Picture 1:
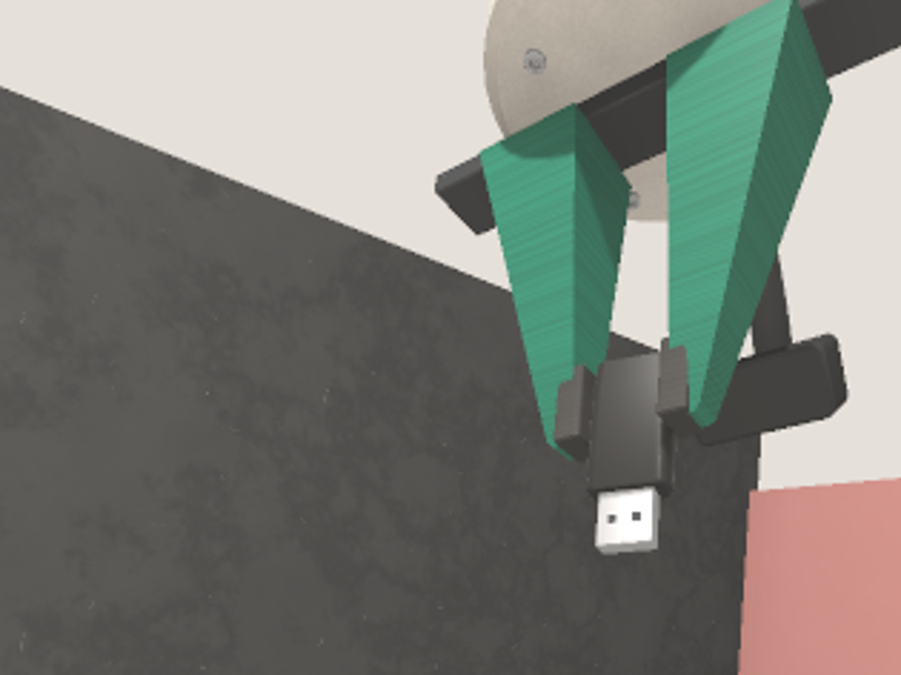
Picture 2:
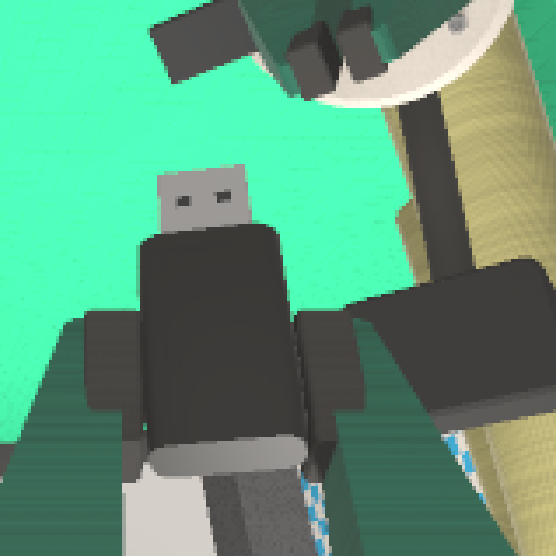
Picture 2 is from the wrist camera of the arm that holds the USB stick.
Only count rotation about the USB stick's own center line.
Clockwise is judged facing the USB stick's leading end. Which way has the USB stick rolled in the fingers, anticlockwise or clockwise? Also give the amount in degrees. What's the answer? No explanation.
Clockwise, 10.5°
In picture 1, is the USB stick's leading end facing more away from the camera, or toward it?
Toward
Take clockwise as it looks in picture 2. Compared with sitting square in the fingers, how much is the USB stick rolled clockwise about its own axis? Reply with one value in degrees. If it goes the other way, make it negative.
-10.5
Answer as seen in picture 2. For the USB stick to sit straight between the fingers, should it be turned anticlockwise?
No
